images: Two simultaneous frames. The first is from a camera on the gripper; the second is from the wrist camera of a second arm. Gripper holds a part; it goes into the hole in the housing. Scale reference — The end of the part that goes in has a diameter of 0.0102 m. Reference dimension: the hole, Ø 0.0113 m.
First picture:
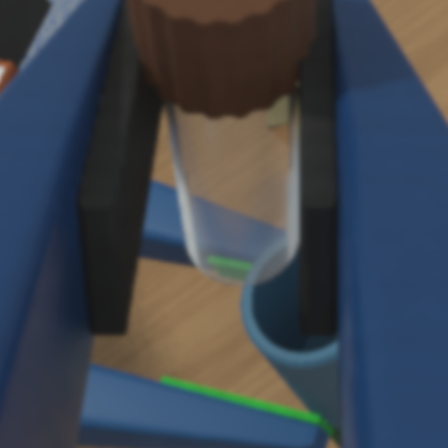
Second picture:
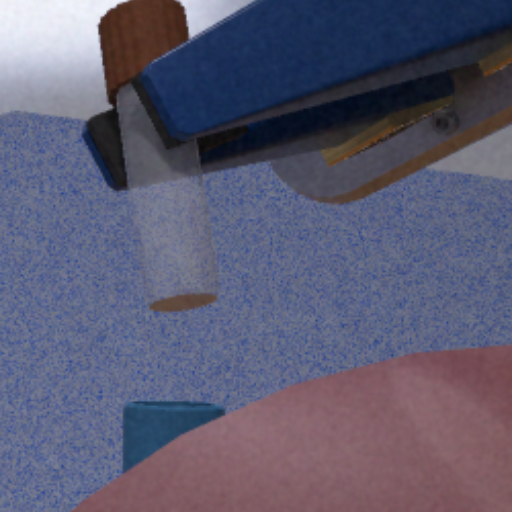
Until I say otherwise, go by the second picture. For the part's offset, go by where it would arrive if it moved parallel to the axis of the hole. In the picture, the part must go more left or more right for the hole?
More left
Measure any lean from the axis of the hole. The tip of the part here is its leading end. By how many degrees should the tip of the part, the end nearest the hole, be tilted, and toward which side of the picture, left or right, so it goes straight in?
9° to the left
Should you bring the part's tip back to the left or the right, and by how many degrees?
The left, 9°
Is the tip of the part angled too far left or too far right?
Too far right
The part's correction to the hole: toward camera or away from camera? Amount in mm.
Away from camera, 2.0 mm.
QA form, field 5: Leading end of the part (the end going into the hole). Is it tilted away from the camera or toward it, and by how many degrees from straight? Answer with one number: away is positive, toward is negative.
-12°
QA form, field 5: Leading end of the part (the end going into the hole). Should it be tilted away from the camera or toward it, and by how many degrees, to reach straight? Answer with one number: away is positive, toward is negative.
12°
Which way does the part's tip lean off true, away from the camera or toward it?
Toward
